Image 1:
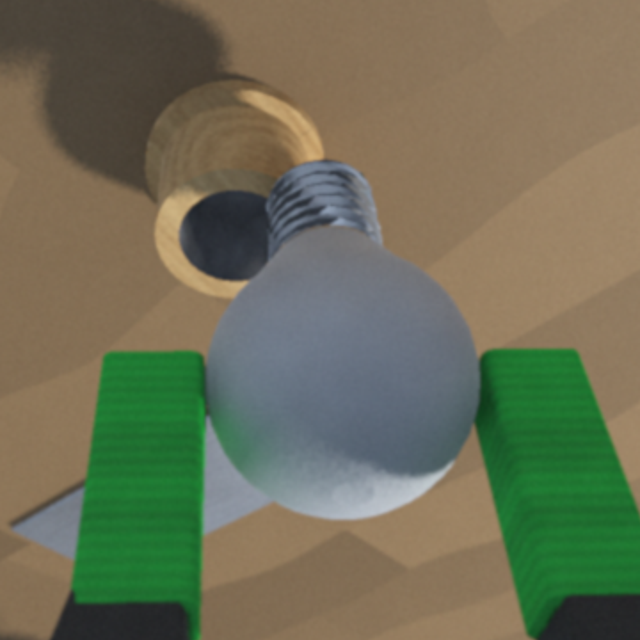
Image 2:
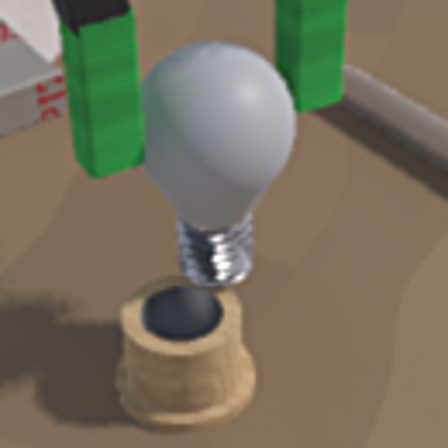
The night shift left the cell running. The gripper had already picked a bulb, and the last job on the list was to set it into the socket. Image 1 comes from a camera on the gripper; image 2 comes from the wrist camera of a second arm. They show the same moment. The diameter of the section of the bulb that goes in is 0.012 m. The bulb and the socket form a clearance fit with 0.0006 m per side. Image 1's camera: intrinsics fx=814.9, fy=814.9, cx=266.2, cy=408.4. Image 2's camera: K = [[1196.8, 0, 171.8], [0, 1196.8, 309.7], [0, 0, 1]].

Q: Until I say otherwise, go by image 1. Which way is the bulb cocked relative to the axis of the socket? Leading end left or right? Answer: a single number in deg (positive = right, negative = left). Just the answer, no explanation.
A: 0
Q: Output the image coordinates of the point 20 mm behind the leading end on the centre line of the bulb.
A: (334, 331)
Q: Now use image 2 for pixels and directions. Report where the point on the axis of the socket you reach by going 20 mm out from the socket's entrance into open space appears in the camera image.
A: (176, 211)
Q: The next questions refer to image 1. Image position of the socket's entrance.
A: (235, 238)
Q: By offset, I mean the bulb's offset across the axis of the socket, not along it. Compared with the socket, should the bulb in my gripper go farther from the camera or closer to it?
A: It should go farther from the camera.
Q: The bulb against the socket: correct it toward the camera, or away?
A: away
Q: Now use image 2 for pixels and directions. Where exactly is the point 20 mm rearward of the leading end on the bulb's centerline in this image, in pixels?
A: (213, 162)
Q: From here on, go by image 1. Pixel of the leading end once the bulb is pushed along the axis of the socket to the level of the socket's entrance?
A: (318, 194)
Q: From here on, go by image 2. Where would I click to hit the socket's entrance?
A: (181, 313)
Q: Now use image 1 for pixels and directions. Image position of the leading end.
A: (319, 203)
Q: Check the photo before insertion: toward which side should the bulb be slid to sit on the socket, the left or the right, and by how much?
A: The left, 10 mm
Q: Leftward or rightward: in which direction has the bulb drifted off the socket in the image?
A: Rightward
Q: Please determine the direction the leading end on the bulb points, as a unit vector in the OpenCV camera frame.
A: [-0.03, -0.76, 0.64]
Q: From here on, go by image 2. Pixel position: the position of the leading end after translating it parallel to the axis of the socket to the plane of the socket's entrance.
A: (215, 272)
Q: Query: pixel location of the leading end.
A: (215, 264)
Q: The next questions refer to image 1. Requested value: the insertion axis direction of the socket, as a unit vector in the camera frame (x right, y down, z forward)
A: [-0.03, -0.76, 0.64]
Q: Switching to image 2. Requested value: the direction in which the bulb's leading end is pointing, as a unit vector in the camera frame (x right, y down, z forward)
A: [0.04, 0.74, 0.67]
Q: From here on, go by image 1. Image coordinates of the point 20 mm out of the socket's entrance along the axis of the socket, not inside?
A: (236, 363)
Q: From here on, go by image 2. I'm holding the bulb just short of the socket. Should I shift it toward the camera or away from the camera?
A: I should shift it toward the camera.
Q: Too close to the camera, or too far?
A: Too far.
